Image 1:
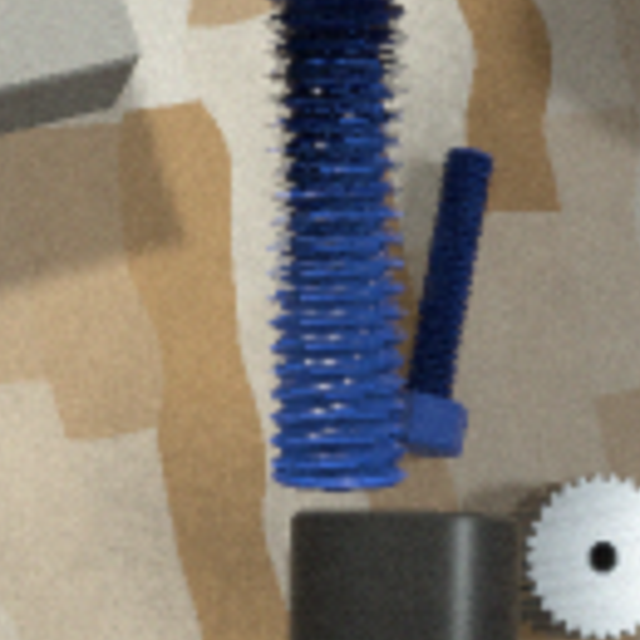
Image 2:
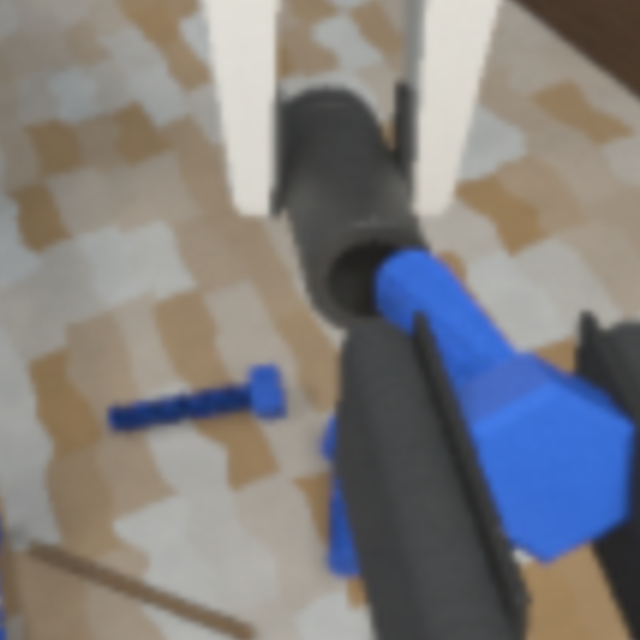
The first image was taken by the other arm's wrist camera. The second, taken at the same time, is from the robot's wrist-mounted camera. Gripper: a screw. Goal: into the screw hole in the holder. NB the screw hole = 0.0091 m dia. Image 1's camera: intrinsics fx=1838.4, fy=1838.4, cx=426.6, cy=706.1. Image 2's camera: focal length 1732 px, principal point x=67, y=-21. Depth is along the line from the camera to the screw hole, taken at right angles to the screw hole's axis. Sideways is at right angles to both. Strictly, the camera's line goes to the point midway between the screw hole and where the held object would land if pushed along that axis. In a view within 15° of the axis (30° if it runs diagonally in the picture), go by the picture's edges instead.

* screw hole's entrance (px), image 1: x=406, y=514
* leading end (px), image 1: x=338, y=480
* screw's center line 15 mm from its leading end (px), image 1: x=336, y=210
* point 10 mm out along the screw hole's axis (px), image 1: x=411, y=339
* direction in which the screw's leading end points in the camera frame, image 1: [-0.01, 0.96, 0.28]
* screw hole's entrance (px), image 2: x=371, y=279
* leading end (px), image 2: x=413, y=287
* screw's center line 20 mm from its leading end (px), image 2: x=462, y=354
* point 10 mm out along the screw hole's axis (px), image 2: x=388, y=332
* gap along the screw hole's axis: 0.18 cm
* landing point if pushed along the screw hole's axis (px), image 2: x=410, y=278
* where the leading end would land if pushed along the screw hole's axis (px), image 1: x=337, y=512
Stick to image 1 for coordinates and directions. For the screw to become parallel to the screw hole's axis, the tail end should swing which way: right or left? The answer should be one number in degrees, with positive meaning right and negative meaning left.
1.4
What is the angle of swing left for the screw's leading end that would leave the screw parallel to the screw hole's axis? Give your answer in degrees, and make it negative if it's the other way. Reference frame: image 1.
1.4
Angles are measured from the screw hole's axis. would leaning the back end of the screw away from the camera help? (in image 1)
yes
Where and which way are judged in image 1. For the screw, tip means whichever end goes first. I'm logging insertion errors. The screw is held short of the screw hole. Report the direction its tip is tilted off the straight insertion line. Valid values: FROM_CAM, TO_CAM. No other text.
FROM_CAM
